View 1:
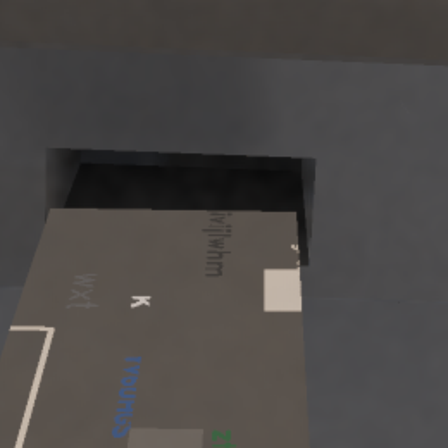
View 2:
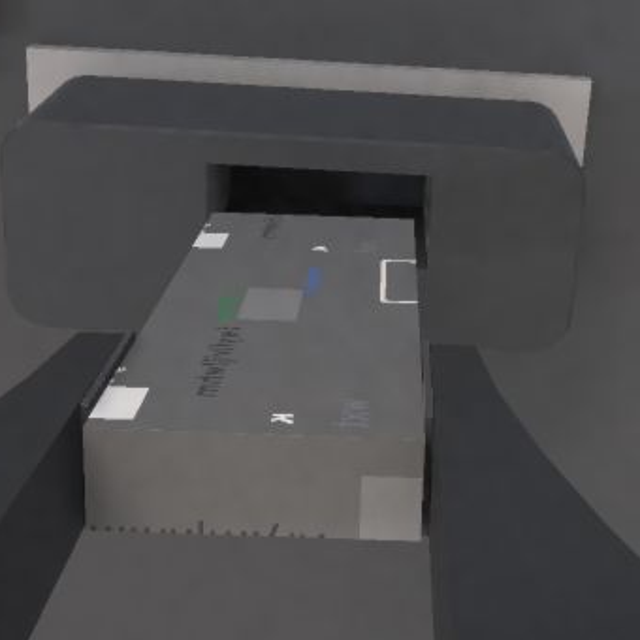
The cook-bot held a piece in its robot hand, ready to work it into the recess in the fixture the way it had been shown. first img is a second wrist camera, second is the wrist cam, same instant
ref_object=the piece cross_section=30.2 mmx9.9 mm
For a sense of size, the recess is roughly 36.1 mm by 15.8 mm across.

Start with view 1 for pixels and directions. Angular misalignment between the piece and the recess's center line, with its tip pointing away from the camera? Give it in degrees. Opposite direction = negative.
-5
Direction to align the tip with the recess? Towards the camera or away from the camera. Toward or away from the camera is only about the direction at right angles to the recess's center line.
Away
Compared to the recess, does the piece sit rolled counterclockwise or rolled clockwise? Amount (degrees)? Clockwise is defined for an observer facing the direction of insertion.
1° counterclockwise
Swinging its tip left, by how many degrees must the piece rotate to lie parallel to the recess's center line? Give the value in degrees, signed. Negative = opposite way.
-1
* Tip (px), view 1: [173, 245]
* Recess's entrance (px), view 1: [179, 208]
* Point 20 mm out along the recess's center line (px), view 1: [168, 278]
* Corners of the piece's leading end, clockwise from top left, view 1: [50, 208], [296, 211], [293, 282], [52, 278]
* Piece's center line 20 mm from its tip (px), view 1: [160, 343]
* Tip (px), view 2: [312, 247]
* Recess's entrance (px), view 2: [318, 216]
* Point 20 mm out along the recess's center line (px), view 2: [310, 259]
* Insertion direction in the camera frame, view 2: [0.00, -0.37, 0.93]
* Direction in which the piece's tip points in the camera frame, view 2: [0.00, -0.28, 0.96]
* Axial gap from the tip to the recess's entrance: 13 mm
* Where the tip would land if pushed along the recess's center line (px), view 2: [317, 221]
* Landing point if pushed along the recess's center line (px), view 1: [180, 202]
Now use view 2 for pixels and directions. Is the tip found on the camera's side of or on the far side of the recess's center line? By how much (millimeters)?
1 mm to the far side
